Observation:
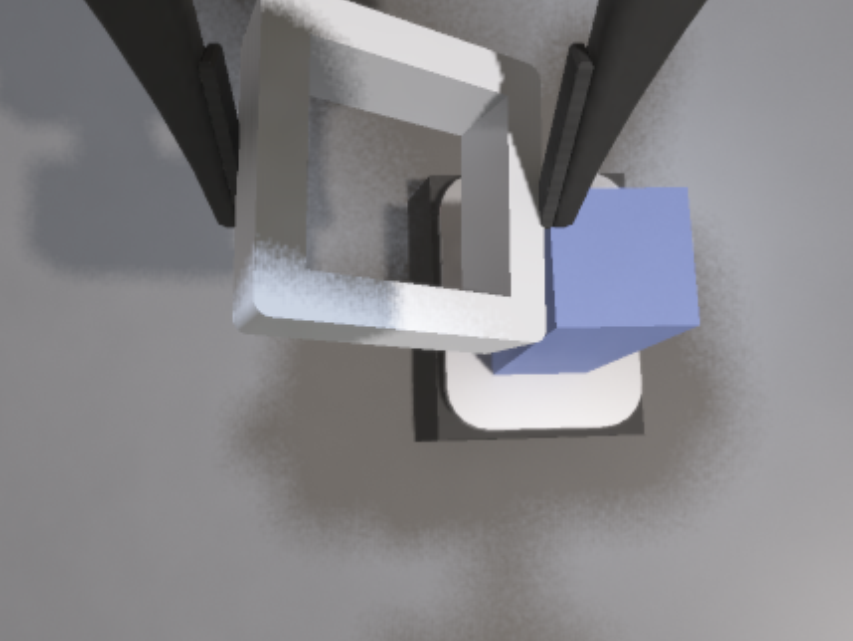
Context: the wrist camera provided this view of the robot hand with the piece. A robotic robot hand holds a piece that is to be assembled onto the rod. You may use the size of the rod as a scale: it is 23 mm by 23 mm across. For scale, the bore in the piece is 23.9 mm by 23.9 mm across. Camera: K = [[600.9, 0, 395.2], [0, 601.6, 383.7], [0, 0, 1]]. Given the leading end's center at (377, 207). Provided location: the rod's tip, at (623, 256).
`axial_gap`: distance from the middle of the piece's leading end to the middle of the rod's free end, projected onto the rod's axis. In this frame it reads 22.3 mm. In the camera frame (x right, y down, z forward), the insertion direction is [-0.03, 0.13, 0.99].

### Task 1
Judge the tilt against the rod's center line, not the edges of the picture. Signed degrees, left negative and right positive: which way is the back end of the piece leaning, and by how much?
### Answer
+24°

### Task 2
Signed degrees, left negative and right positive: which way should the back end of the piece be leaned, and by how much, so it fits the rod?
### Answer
-24°
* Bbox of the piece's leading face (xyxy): [231, 35, 494, 355]
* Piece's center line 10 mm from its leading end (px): (415, 174)

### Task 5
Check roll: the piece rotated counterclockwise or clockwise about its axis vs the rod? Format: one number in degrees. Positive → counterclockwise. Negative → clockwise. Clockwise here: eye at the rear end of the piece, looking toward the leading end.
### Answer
-1

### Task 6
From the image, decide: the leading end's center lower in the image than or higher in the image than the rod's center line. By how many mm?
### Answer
Lower, 2.2 mm

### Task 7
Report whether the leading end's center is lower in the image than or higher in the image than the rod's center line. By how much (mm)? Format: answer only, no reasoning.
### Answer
Lower, 2.2 mm
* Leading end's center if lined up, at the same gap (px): (696, 194)
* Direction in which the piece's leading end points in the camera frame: [-0.44, 0.09, 0.90]
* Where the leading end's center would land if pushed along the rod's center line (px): (377, 267)
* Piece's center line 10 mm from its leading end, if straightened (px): (377, 167)
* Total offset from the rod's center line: 39.5 mm
